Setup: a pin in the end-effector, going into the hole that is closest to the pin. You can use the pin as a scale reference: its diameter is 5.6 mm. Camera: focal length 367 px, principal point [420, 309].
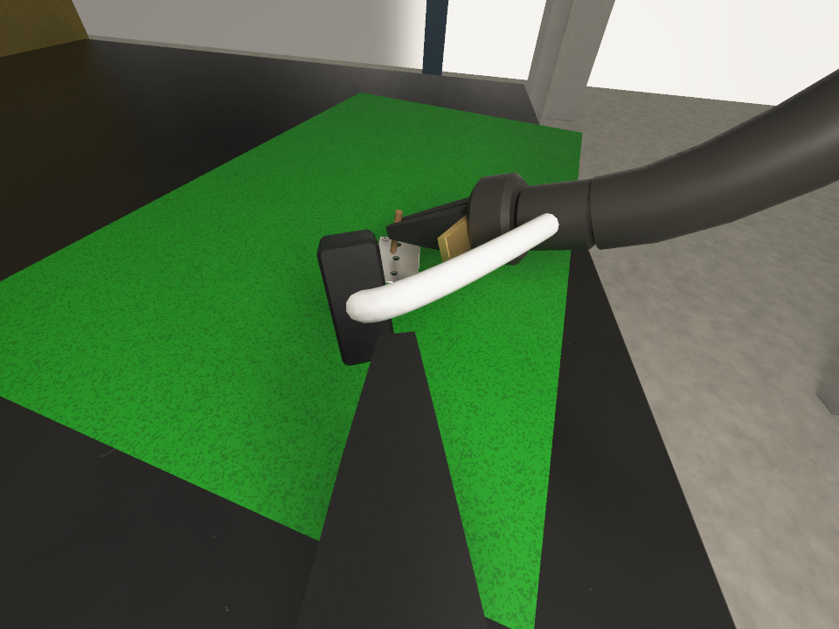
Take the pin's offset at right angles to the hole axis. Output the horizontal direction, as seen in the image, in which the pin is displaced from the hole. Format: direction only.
left
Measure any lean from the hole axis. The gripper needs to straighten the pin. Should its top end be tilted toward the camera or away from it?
away
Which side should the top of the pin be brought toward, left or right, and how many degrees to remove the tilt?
Left, 6°
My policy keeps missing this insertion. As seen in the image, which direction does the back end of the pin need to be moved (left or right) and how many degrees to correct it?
Left, 6 degrees
